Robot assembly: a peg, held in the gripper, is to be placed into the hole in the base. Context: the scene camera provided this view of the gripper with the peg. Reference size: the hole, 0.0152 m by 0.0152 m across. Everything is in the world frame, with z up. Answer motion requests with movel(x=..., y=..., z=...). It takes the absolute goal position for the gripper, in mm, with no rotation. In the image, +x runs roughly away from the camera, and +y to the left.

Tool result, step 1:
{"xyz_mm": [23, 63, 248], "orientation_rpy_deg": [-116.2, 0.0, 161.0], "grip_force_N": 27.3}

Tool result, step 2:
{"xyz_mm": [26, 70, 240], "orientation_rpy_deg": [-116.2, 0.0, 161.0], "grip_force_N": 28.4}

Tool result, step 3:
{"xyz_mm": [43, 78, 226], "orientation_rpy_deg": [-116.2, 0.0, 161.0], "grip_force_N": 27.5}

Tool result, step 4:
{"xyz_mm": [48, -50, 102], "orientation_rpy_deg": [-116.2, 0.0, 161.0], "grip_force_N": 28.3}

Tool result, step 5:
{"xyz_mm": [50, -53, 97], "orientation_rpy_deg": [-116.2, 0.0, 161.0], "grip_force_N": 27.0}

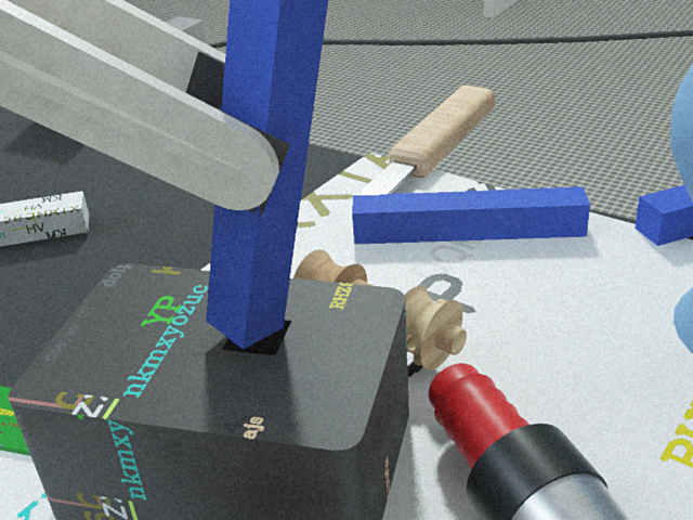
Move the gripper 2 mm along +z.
movel(x=50, y=-53, z=99)
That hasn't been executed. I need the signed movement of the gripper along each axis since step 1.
[27, -116, -151]
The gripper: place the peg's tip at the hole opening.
movel(x=49, y=-56, z=94)
